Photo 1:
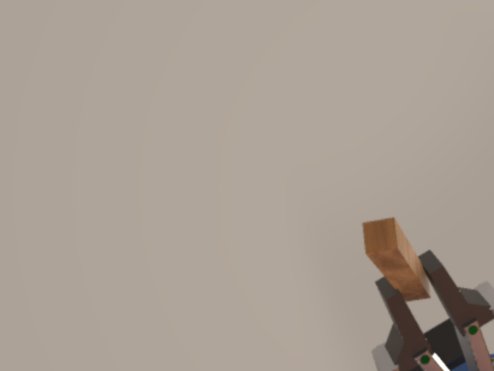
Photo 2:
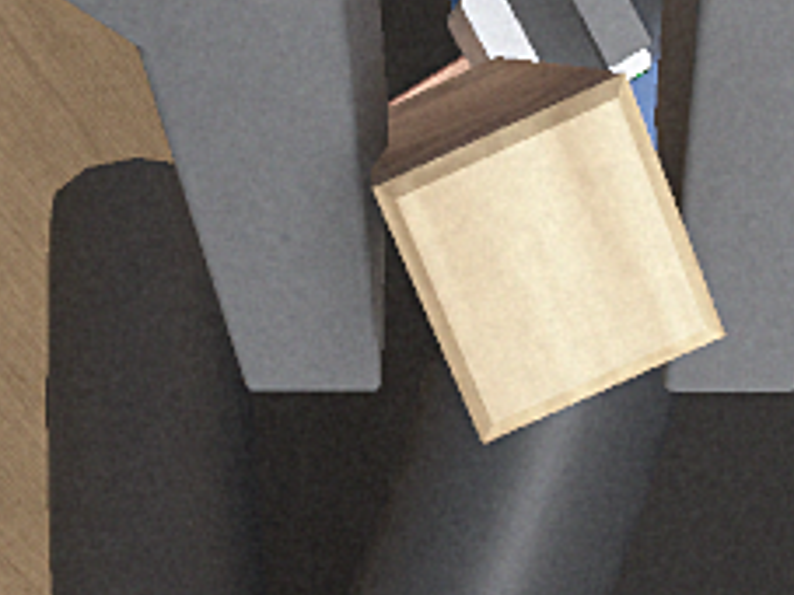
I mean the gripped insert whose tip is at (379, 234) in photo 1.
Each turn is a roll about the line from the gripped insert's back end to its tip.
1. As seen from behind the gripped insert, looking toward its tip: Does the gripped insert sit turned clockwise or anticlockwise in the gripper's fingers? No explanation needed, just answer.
anticlockwise

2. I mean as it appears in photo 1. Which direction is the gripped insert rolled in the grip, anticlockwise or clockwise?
clockwise

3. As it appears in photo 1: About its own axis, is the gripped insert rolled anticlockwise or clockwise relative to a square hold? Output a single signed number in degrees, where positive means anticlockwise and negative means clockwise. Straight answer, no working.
-23
